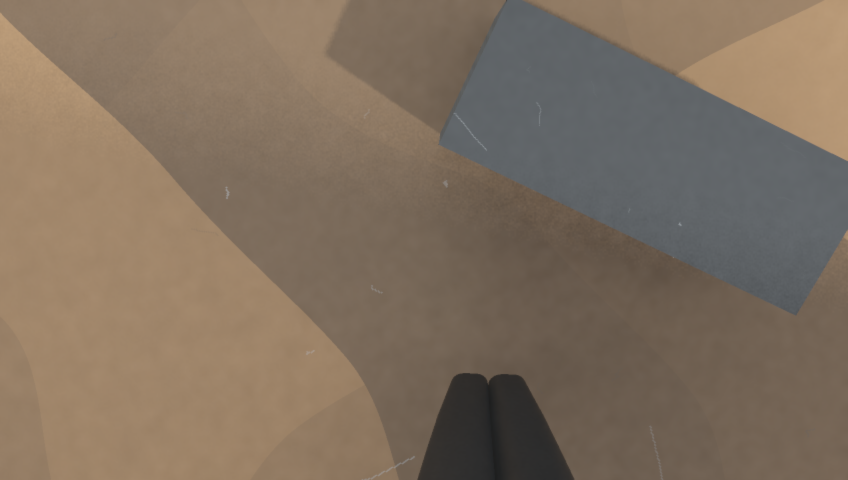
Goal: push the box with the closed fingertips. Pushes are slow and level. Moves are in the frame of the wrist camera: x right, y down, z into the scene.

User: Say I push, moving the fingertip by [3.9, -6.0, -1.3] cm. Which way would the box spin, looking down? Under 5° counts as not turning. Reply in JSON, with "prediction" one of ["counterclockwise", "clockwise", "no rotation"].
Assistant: {"prediction": "counterclockwise"}
